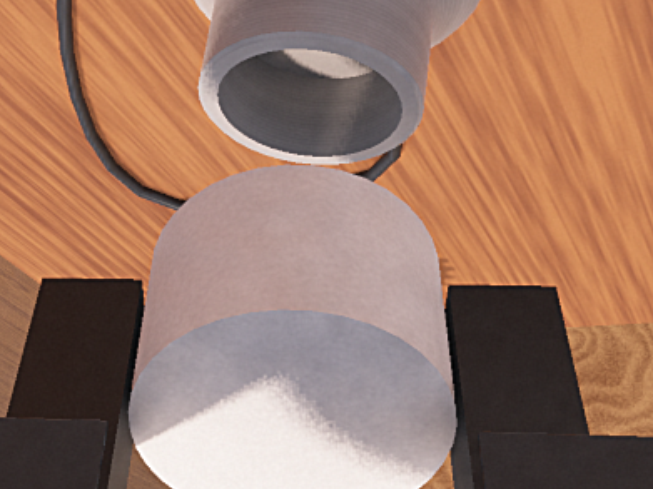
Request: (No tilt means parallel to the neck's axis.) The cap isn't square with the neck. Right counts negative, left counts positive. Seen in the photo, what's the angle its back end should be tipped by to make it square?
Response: 5°
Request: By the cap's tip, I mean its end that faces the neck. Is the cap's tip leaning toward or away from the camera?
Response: It's leaning away from the camera.
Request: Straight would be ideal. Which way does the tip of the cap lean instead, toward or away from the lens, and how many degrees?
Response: Away from the lens, 23°
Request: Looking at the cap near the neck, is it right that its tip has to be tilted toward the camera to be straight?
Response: Yes
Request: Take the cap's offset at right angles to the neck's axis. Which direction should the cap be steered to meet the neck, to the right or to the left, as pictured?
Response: It should be steered to the left.
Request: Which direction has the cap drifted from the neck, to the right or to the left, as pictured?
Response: It has drifted to the right.
